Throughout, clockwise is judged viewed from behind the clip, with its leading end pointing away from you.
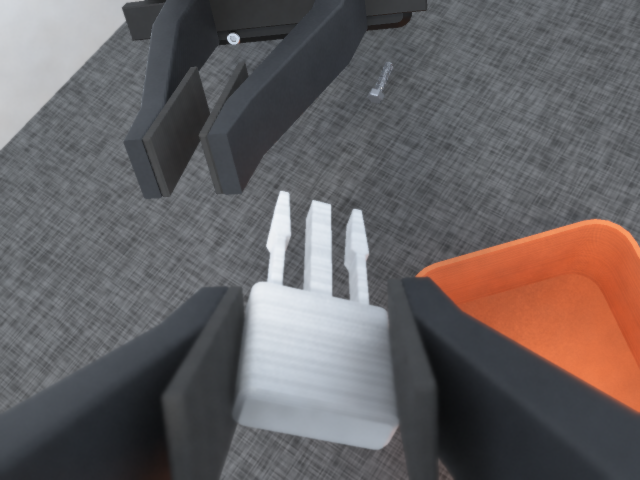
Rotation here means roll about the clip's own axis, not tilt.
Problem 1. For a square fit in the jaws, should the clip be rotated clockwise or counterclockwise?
counterclockwise
